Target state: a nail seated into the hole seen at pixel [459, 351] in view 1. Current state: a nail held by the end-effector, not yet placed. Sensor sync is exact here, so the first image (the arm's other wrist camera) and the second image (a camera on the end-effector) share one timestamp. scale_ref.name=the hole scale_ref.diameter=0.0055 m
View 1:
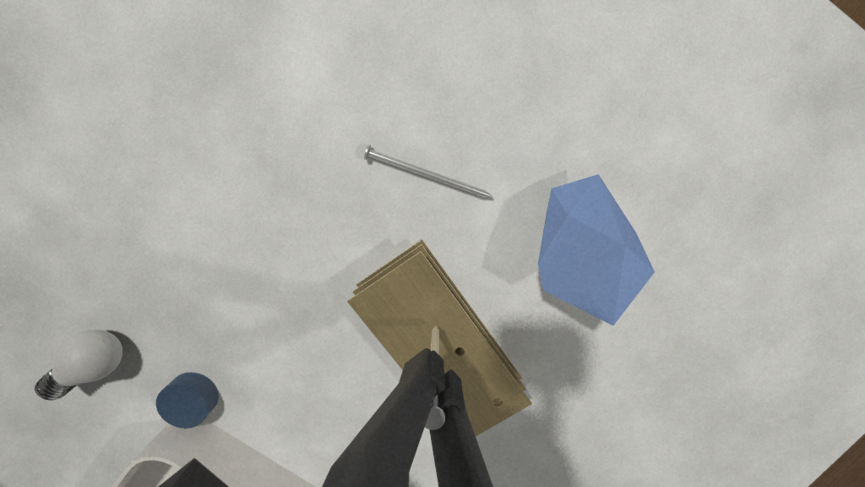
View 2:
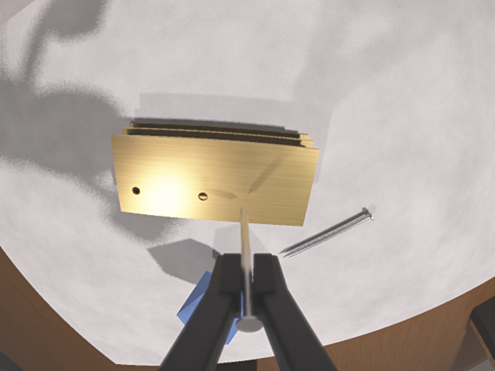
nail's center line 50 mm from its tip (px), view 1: [433, 378]
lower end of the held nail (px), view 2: [243, 204]
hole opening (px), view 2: [202, 196]

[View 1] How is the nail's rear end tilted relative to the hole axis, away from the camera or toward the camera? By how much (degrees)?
toward, 2°
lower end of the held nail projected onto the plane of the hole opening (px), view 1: [435, 321]
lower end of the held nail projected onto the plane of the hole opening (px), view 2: [243, 198]
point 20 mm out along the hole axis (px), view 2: [197, 216]
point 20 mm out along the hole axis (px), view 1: [462, 371]
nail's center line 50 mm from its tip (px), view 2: [246, 272]

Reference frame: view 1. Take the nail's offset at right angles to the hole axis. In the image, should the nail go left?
No
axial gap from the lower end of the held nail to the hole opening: 6 mm
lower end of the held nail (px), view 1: [435, 326]

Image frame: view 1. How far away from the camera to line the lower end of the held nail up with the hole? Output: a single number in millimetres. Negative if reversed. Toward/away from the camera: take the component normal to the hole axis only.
+20
